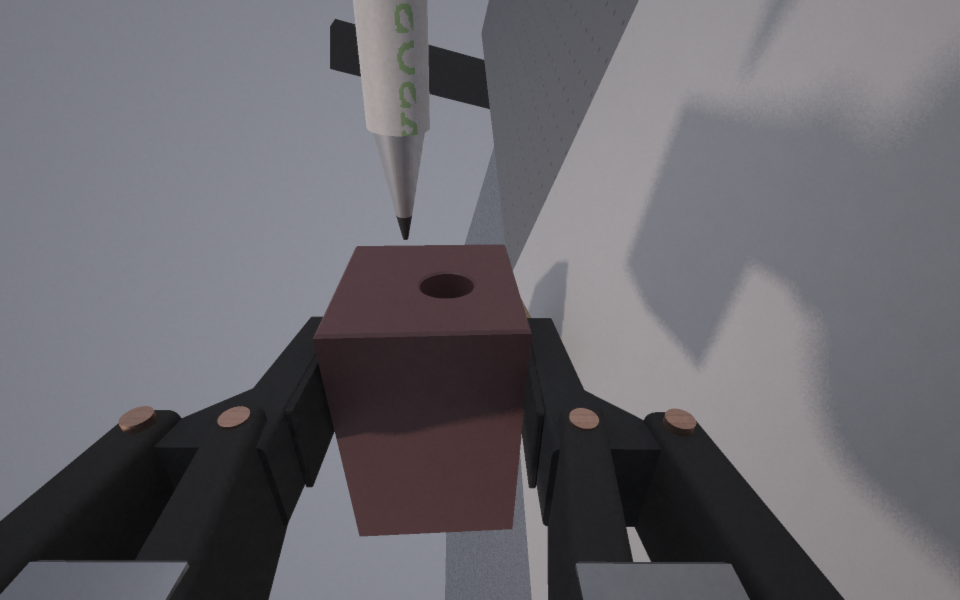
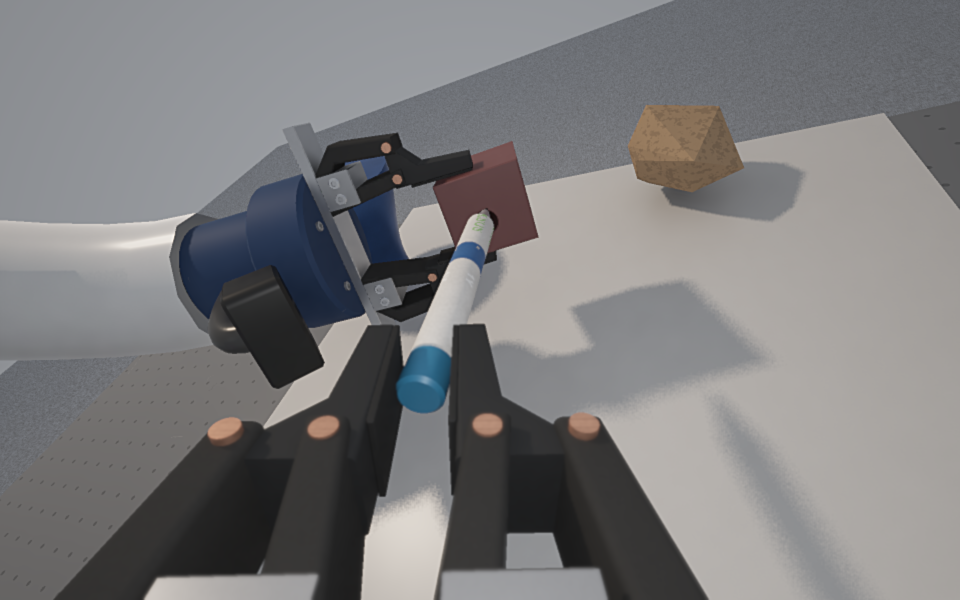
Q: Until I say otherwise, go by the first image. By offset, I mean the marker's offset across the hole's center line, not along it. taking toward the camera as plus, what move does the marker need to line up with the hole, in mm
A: +4.0 mm
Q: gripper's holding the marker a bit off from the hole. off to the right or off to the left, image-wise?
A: to the left
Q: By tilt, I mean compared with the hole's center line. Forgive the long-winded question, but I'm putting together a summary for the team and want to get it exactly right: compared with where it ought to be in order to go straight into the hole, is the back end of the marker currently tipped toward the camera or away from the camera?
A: Toward
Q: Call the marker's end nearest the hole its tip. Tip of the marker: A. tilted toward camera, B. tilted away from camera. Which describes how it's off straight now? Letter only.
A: B
